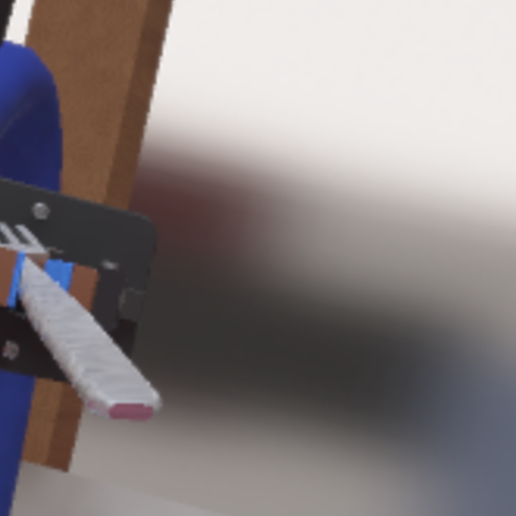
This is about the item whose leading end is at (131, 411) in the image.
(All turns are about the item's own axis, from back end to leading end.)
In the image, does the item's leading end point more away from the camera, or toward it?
Toward
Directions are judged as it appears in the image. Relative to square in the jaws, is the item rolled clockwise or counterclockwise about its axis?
Counterclockwise
